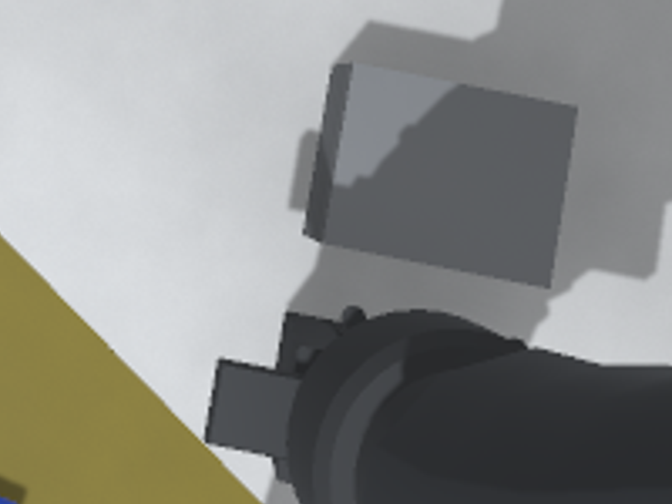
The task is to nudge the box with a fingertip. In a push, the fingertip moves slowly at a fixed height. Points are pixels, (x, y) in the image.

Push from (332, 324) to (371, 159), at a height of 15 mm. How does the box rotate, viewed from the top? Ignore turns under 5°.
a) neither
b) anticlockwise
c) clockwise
c
